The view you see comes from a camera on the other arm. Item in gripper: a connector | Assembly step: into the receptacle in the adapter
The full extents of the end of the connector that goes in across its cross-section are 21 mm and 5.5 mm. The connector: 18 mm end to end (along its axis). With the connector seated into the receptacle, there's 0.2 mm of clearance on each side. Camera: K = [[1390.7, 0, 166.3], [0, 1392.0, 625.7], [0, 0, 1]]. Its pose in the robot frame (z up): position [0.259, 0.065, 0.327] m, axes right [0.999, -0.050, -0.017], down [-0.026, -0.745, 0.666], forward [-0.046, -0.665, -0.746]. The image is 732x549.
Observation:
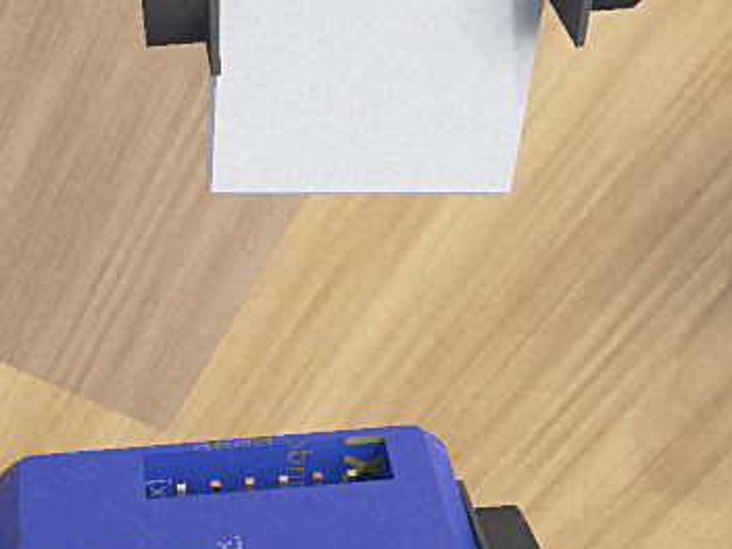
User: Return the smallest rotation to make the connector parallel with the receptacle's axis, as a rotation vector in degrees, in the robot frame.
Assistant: [10, 0, 4]
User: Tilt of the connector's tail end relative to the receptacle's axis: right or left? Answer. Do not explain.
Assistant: Right
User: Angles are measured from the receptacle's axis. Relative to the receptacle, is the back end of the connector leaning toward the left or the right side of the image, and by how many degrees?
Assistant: Toward the right side, 3 degrees
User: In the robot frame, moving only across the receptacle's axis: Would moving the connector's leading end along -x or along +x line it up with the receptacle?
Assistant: -x
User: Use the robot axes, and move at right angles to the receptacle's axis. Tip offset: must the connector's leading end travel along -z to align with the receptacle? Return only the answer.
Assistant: Yes
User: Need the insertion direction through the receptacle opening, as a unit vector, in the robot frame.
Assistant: [0.00, -0.99, -0.10]
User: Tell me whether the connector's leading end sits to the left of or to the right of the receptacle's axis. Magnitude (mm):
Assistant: 6 mm right
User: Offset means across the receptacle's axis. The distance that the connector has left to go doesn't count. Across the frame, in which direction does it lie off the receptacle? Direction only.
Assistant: right
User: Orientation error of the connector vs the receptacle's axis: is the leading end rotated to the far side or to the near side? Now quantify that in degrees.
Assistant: 10° to the near side
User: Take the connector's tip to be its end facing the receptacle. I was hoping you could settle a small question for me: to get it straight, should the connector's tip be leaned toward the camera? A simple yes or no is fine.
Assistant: No
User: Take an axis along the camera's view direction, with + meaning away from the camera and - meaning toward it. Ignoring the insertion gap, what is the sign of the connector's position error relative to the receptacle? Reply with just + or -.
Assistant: -
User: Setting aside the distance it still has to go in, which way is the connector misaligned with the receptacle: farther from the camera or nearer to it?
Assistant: Nearer
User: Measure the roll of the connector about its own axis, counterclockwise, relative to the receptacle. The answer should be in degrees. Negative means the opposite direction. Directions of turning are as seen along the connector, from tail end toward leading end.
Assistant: 0
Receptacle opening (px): x=266, y=466
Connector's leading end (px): x=355, y=181
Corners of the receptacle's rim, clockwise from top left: x=142, y=454, x=383, y=435, x=394, y=479, x=146, y=499
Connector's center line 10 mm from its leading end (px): x=370, y=34
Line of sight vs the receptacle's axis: 49°
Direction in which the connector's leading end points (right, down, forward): [-0.02, 0.79, 0.61]
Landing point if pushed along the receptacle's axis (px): x=339, y=475
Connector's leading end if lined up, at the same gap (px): x=267, y=174
